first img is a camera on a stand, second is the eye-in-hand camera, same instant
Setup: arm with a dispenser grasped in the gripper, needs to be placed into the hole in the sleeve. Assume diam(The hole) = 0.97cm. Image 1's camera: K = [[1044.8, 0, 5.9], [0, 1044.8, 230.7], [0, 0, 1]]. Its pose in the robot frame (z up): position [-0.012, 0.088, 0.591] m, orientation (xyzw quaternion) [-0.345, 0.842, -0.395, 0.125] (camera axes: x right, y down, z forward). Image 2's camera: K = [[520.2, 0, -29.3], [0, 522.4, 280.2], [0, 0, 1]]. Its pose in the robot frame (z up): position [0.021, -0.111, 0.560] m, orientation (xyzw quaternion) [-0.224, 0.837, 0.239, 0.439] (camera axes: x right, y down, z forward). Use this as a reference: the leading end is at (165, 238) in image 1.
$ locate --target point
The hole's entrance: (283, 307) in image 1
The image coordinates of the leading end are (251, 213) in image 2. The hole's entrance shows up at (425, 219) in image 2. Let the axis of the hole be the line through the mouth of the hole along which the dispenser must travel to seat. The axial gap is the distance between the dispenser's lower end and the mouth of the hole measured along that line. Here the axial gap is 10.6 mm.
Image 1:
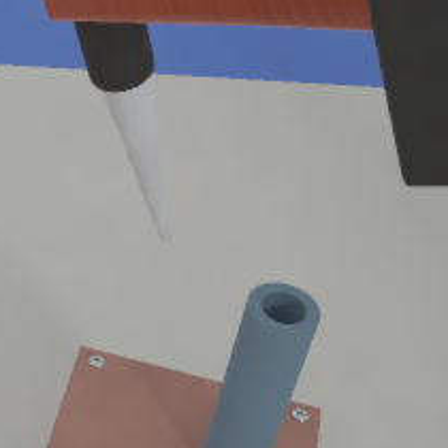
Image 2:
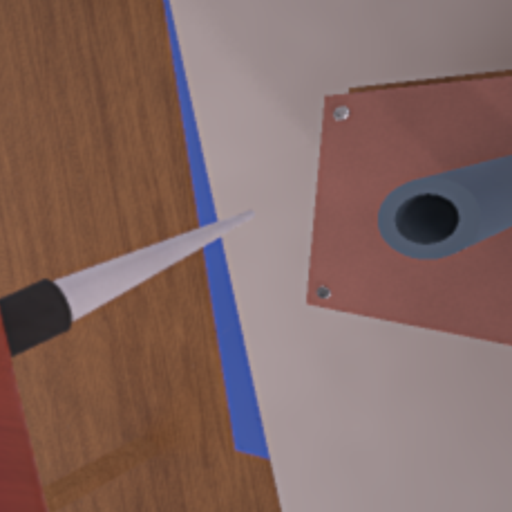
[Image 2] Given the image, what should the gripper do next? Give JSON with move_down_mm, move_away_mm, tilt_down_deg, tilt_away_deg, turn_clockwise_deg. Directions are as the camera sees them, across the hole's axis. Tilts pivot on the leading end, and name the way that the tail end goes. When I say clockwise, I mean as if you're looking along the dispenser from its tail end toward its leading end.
{"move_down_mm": 11.0, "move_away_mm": -25.6, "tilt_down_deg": -8, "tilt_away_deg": -20, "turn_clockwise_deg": 0}
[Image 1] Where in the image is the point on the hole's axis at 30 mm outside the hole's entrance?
(320, 200)
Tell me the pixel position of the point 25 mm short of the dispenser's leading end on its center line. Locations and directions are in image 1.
(145, 162)
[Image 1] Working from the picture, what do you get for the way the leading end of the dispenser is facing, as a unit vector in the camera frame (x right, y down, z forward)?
[0.27, 0.60, 0.75]
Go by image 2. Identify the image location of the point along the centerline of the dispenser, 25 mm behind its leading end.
(159, 256)
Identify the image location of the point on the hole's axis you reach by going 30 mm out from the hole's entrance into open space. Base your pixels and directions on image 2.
(351, 246)
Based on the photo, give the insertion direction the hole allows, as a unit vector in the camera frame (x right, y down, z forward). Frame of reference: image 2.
[0.84, -0.20, 0.50]
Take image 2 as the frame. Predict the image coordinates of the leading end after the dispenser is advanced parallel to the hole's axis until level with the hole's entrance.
(277, 207)
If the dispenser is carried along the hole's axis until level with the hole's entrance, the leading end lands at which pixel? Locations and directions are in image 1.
(157, 274)
